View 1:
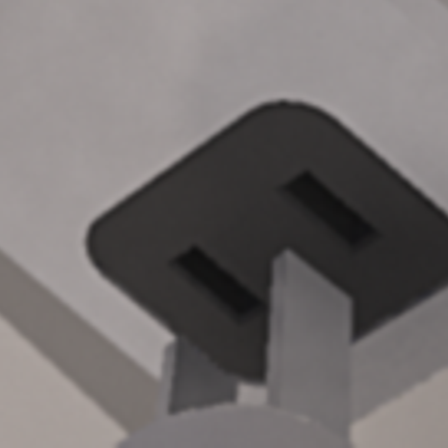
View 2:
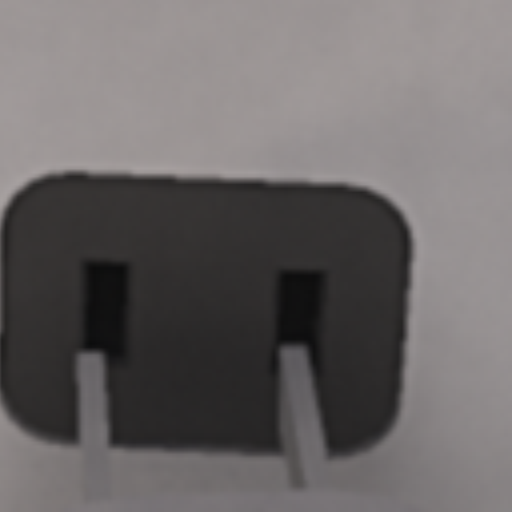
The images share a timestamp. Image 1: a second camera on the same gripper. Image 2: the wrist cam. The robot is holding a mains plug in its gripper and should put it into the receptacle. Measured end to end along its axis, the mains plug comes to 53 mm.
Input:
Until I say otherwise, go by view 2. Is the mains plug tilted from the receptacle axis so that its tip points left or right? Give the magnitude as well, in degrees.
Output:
3° left
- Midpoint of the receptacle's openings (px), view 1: [272, 249]
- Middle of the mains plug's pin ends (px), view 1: [256, 319]
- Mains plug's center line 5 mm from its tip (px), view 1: [252, 374]
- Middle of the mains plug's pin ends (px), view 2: [191, 386]
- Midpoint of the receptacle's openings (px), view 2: [201, 317]
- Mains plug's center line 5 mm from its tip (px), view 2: [198, 449]
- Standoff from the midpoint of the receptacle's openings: 6.2 mm
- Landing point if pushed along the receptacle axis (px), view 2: [188, 316]
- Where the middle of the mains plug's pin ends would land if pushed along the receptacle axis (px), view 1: [264, 254]
